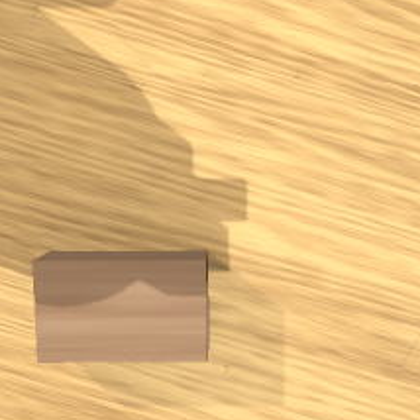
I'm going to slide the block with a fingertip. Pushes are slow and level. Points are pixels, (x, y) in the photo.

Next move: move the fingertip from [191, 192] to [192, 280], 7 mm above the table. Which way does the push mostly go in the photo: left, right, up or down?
down

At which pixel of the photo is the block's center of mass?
[125, 304]

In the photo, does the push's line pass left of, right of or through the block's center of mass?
Right of it

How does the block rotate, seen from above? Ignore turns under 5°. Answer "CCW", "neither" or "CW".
CW
